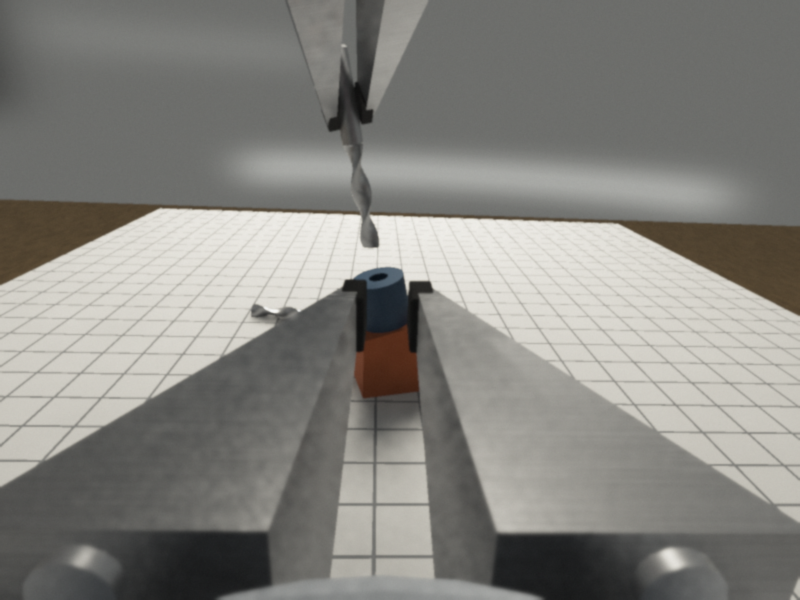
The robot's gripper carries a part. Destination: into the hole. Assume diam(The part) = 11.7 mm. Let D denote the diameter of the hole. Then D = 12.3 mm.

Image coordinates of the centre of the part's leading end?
[370, 246]

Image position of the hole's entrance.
[378, 277]

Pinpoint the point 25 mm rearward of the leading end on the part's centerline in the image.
[363, 206]

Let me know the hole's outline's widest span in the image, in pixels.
20

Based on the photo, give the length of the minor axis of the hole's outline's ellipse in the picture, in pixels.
7

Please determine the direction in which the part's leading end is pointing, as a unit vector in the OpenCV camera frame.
[0.14, 0.89, 0.44]

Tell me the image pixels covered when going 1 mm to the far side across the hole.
0.6

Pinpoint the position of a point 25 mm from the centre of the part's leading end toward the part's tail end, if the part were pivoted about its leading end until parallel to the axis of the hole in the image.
[362, 206]

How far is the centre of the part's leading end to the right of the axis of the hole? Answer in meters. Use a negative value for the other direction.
-0.0008

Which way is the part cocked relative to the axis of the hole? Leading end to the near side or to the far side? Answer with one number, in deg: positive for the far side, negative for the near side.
1

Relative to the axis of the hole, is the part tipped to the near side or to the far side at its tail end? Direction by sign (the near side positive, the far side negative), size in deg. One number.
1

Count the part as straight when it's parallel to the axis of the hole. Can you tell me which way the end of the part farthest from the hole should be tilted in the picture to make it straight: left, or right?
Left

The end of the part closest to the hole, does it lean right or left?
It leans left.
